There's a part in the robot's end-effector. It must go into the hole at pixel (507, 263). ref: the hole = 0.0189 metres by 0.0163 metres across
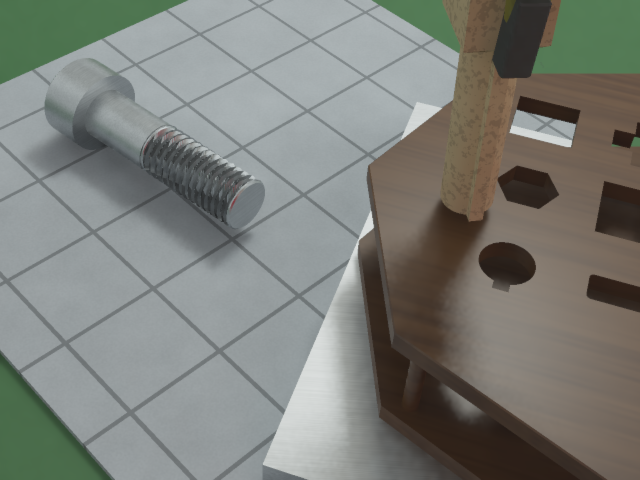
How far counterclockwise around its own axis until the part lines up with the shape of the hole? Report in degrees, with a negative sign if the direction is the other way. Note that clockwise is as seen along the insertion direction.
-26

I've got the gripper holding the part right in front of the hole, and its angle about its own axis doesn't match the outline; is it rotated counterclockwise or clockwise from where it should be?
It's rotated 26° counterclockwise from where it should be.

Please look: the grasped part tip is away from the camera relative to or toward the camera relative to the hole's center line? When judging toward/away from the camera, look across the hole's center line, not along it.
Away

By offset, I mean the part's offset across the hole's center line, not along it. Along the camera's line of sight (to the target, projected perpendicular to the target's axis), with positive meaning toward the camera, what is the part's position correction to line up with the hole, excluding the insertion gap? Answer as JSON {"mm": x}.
{"mm": 18.6}

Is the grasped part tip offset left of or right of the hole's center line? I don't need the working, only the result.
Left

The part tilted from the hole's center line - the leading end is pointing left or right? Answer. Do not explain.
Right

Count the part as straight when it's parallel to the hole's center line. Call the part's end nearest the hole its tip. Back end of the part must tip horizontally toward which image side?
Right
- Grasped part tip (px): [466, 198]
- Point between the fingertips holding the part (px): [494, 31]
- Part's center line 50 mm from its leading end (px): [489, 58]
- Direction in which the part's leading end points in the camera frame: [-0.01, 0.69, 0.73]
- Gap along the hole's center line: 3.0 mm
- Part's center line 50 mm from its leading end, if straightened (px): [498, 60]
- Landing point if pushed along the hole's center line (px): [464, 205]
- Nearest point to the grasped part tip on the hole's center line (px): [509, 256]
